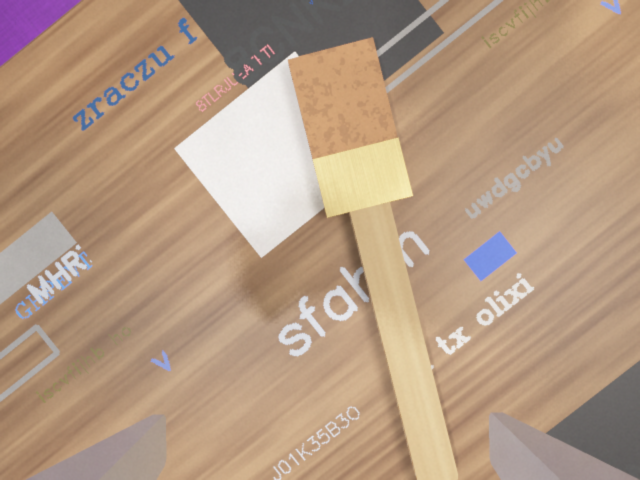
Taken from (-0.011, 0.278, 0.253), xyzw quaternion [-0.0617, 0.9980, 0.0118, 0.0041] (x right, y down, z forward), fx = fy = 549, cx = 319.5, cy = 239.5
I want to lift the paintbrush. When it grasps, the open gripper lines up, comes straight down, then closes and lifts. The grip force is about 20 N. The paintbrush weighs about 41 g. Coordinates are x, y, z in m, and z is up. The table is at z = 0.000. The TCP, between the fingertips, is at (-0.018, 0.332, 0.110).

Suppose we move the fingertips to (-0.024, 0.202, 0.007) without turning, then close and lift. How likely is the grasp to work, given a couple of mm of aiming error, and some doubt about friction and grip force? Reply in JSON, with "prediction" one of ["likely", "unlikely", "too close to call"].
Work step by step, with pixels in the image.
Open fingertips: (280, 62) and (471, 60)
Their height above the table: 0.007 m
Way in: clear.
The fingers overlap it by 0.005 m from their tips.
Width at the pads: 0.039 m
Once gripped, the pads press on it head-on.
Weight: about 41 g
Center of mass: (374, 231), 0.077 m horizontally from the middle of where it's gripped
The pads can hold that.
Answer: {"prediction": "likely"}

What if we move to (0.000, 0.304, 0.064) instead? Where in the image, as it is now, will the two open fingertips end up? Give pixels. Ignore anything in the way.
(161, 300) and (407, 298)

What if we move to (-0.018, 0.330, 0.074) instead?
(198, 390) and (457, 388)

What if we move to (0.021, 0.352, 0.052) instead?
(99, 417) and (328, 415)

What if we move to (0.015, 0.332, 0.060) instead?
(113, 372) and (353, 370)
